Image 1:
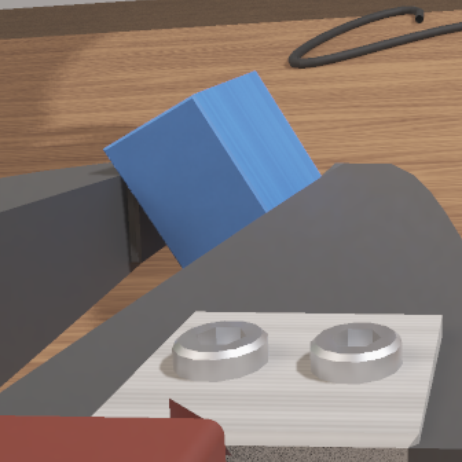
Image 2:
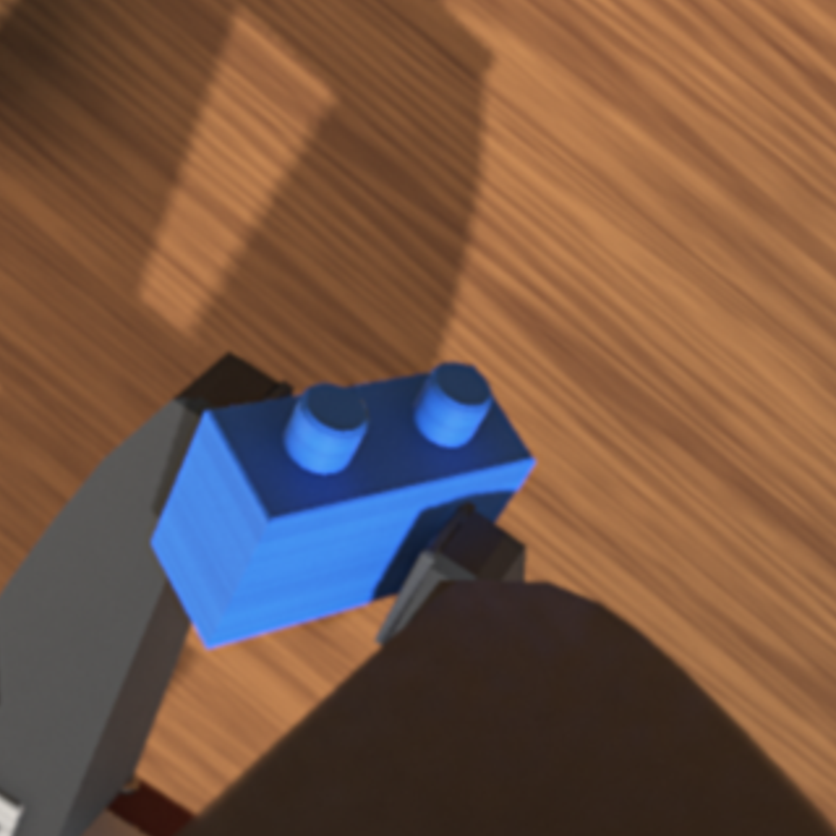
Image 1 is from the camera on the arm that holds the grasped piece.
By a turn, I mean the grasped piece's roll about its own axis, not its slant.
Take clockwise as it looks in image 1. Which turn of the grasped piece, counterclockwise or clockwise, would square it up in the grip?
clockwise
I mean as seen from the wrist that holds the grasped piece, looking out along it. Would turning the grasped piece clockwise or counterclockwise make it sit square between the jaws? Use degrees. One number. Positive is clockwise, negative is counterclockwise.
31
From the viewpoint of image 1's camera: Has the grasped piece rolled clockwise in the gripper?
no
